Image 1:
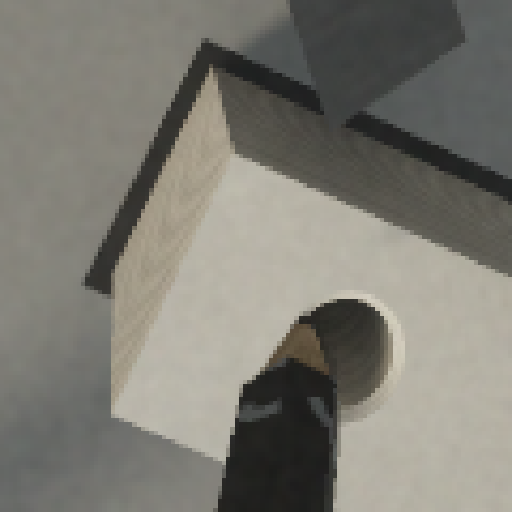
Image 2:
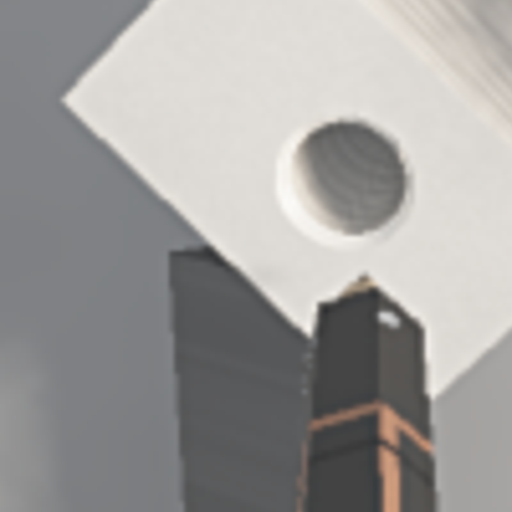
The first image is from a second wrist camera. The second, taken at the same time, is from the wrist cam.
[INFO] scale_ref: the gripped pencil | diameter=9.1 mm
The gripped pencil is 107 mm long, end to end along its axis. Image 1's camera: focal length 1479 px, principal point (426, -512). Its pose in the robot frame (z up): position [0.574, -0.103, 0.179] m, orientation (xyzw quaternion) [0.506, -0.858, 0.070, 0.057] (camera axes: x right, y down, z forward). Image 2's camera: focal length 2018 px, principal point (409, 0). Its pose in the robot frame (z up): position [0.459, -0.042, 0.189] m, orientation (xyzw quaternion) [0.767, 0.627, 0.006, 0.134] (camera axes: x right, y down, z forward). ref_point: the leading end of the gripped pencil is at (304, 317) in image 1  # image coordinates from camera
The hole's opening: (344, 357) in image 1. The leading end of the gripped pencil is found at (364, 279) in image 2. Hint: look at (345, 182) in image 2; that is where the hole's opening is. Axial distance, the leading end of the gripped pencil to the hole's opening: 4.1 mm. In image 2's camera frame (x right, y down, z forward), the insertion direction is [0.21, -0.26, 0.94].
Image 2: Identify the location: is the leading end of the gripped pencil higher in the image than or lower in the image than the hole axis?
lower
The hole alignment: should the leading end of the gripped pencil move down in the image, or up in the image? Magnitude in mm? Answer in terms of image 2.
up, 7 mm
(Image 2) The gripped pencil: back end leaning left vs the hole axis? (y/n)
no
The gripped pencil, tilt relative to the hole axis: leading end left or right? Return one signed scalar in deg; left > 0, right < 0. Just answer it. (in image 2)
+13.3
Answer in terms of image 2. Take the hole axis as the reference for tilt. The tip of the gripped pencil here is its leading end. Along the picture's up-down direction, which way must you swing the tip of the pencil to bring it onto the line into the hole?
Upward
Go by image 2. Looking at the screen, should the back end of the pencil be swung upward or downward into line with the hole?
downward
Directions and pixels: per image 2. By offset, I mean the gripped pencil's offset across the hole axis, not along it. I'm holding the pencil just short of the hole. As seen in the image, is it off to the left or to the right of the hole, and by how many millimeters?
To the right, 3 mm
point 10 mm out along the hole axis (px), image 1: (360, 407)
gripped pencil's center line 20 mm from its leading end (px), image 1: (283, 460)
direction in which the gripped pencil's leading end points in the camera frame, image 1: [0.00, 0.00, 1.00]
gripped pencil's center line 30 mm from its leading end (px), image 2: (364, 434)
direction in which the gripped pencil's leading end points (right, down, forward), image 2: [-0.02, -0.20, 0.98]
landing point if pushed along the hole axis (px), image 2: (376, 259)
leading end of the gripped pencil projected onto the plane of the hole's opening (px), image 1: (299, 299)
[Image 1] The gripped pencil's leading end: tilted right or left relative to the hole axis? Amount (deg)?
right, 13.4°
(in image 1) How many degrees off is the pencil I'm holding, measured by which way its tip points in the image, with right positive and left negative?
13.4°
